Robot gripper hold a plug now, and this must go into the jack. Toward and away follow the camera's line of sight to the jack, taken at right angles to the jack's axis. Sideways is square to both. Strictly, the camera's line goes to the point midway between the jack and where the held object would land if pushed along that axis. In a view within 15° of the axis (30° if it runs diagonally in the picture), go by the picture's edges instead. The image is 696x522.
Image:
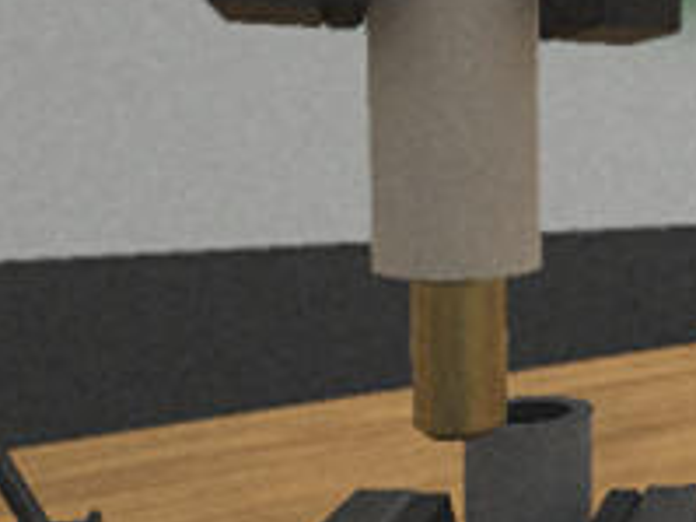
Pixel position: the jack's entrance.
[528, 412]
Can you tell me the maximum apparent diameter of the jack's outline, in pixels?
89 px
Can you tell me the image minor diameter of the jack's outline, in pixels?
23 px
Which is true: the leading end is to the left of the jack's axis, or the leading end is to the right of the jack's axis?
left
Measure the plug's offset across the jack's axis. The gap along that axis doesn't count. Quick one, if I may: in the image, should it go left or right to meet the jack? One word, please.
right
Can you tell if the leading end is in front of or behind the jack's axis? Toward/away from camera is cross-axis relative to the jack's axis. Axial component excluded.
in front
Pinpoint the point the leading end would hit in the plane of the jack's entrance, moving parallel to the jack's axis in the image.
[461, 434]
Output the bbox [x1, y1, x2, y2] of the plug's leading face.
[428, 424, 493, 442]
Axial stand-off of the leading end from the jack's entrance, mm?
0.1 mm
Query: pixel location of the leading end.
[461, 433]
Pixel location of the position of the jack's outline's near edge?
[530, 424]
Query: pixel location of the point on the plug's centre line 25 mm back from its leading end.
[455, 45]
